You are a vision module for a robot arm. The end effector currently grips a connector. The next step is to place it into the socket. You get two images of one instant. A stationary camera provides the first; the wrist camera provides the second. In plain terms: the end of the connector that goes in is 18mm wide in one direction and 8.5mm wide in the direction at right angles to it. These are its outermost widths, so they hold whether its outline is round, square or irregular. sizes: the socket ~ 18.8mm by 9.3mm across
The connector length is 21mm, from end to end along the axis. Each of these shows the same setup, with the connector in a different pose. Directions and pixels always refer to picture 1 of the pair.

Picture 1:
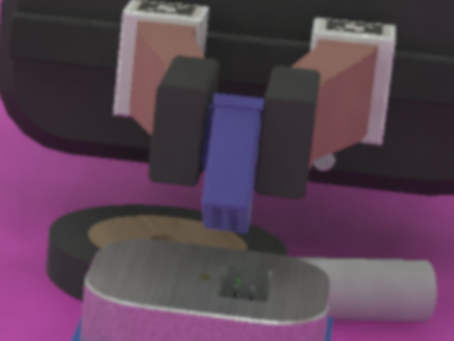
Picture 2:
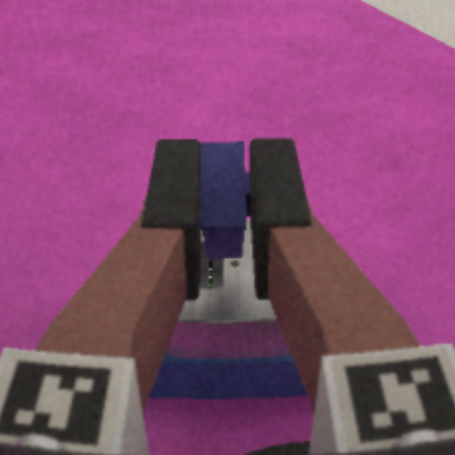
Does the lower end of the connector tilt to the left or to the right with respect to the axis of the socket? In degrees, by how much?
Left, 1 degree
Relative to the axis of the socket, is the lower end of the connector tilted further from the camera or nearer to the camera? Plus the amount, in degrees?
Nearer, 32 degrees
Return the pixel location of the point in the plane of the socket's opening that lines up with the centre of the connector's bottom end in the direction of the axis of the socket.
[218, 280]
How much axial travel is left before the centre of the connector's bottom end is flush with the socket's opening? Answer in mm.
12.0 mm

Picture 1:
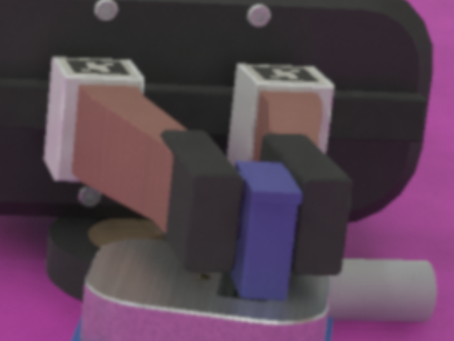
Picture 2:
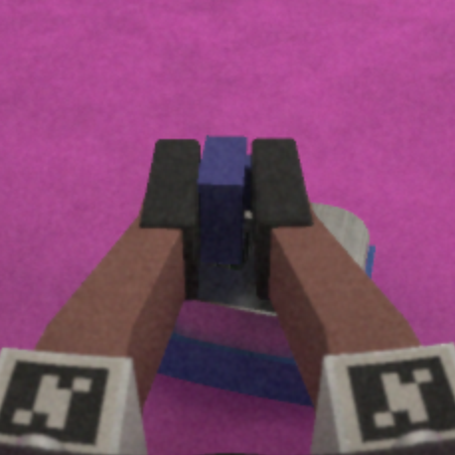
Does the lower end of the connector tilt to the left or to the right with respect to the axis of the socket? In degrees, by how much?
0 degrees
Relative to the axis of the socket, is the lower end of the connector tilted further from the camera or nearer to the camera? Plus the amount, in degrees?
0 degrees
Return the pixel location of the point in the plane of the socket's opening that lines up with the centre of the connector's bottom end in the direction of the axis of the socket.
[255, 284]
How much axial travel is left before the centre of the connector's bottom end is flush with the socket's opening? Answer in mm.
0.1 mm

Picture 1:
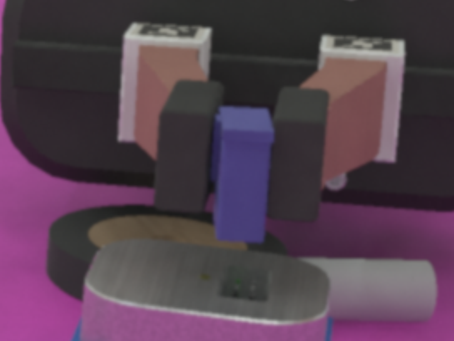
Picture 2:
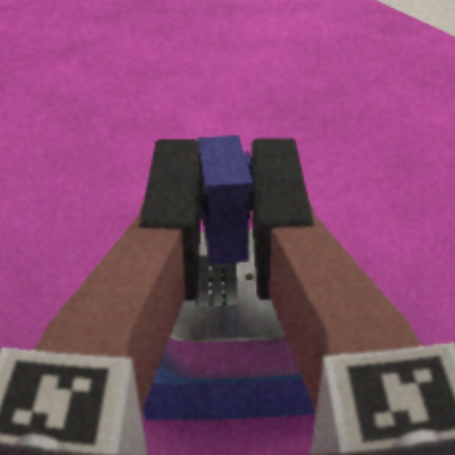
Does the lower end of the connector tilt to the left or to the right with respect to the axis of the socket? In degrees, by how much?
Right, 2 degrees
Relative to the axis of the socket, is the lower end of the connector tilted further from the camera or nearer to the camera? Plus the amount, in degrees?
Nearer, 2 degrees
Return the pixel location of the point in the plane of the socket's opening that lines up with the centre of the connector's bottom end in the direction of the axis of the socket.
[231, 283]
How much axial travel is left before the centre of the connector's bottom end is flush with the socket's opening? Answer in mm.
10.6 mm
